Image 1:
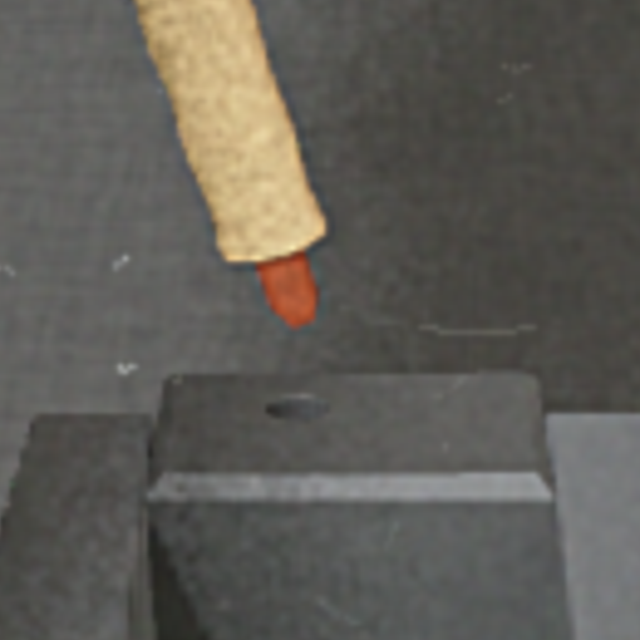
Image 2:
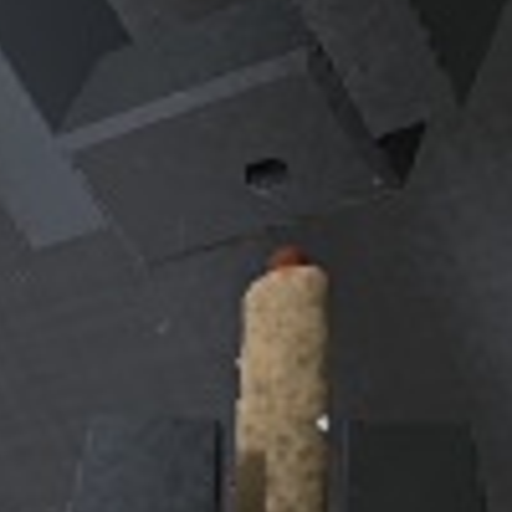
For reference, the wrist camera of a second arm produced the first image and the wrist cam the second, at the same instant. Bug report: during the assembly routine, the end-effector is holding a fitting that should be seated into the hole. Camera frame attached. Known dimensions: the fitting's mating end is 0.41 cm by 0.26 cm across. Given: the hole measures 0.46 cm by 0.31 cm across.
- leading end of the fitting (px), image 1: x=301, y=321
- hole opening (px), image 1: x=298, y=408
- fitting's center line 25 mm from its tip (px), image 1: x=205, y=41
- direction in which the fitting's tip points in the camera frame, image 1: [0.26, 0.86, 0.45]
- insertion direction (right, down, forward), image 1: [-0.01, 0.90, 0.45]
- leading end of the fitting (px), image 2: x=287, y=252
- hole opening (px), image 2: x=267, y=175
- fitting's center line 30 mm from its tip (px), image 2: x=282, y=440
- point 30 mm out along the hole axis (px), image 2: x=176, y=386
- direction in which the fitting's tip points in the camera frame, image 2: [-0.03, -0.50, 0.86]
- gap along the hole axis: 4.2 mm
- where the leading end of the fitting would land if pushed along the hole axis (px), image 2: x=298, y=225
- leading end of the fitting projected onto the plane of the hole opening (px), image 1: x=302, y=367
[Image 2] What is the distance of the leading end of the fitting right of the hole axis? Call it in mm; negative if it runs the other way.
4.6
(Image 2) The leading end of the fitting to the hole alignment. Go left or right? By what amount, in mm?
left, 4.6 mm
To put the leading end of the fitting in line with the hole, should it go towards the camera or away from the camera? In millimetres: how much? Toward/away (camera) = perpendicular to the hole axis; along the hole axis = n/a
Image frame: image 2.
towards, 4.3 mm
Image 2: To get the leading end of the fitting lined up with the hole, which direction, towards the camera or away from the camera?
towards
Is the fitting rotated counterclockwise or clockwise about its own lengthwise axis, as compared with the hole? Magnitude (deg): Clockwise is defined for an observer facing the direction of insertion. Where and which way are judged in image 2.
Hard to tell from this view: probably between 6° clockwise and 23° counterclockwise. A closer look or another angle would help.
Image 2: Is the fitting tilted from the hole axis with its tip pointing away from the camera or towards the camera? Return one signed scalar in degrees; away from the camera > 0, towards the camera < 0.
13
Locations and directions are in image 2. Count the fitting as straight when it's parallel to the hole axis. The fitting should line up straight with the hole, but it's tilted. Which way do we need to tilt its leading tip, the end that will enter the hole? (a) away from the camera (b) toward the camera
b
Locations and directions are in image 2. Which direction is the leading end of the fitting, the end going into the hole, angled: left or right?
left
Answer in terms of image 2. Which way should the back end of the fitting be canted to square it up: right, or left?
It should be canted left.
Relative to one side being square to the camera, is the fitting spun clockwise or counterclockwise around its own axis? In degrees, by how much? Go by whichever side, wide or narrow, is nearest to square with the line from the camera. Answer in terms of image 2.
Unclear from this view: probably between 1° counterclockwise and 38° counterclockwise. A closer look or another angle would help.
